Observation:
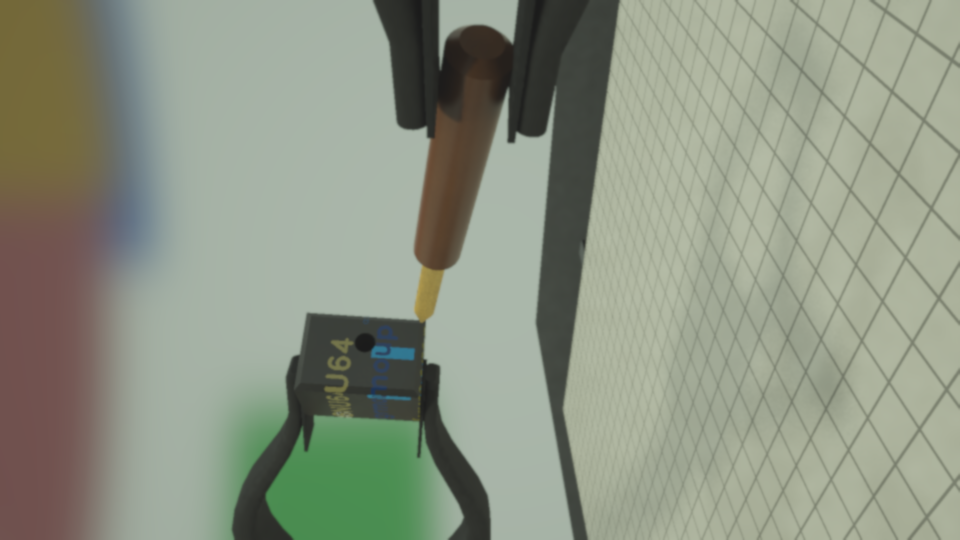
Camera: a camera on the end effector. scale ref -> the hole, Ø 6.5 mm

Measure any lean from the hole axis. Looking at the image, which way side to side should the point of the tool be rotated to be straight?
Right
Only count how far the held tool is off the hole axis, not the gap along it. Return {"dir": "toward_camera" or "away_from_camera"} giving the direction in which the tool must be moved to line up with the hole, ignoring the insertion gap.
{"dir": "away_from_camera"}
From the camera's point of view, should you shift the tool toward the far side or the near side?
The far side
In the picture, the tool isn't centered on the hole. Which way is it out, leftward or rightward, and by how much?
Rightward, 16.7 mm
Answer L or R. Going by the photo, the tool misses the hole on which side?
R
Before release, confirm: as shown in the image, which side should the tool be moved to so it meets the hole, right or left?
Left
